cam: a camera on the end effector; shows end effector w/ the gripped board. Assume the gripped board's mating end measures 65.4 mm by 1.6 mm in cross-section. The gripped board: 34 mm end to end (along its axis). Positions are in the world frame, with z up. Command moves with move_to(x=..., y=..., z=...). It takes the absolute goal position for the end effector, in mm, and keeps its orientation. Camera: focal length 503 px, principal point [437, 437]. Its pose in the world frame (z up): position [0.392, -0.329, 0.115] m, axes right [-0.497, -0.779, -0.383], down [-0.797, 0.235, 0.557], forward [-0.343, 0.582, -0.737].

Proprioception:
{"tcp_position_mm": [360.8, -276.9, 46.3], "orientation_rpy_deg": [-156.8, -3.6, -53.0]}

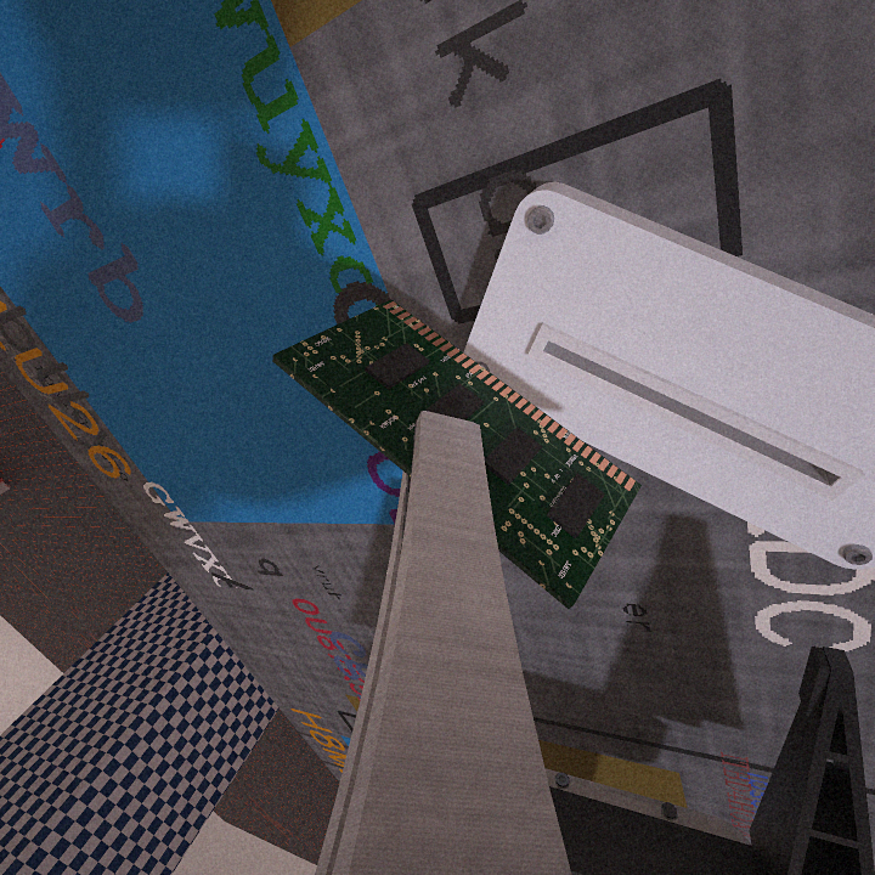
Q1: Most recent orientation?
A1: [-156.8, -3.6, -53.0]
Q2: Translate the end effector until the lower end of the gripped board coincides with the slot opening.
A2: move_to(x=336.0, y=-303.9, z=30.8)
